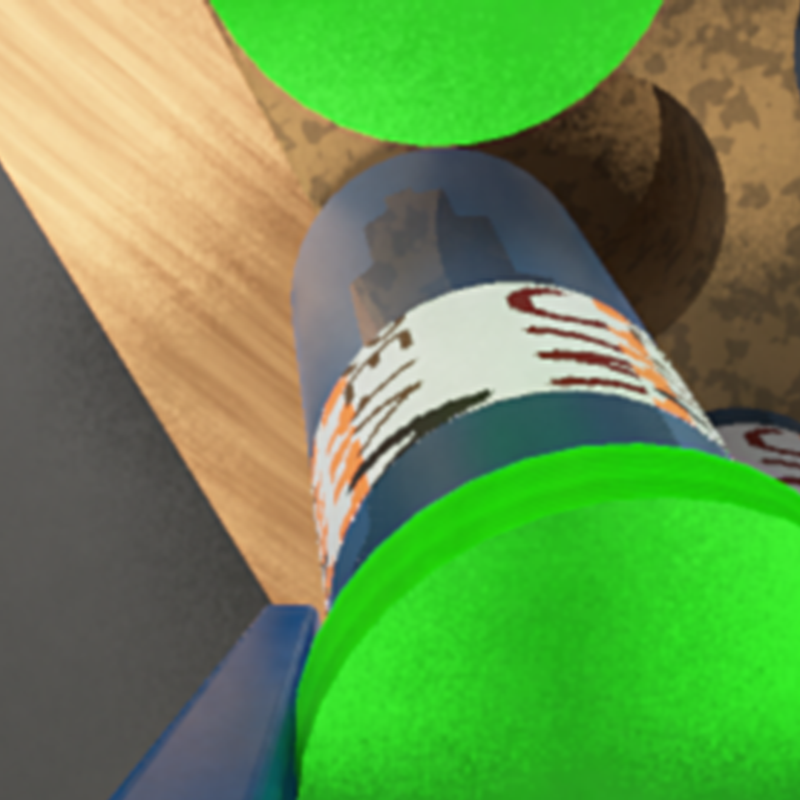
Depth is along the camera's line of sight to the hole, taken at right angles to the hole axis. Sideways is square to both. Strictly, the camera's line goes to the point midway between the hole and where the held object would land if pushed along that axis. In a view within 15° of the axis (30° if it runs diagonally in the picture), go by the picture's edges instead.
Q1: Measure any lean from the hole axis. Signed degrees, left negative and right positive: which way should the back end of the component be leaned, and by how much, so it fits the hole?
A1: -2°
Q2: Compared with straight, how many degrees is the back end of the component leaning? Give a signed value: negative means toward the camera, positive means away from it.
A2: +2°
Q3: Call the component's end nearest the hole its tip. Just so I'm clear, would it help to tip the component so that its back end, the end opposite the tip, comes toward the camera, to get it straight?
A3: Yes
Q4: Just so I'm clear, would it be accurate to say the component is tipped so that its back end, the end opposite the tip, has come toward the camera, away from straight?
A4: No
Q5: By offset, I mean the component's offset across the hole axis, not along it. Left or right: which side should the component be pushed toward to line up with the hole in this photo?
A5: right
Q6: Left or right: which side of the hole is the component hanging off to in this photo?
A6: left
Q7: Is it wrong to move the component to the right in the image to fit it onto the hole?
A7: No
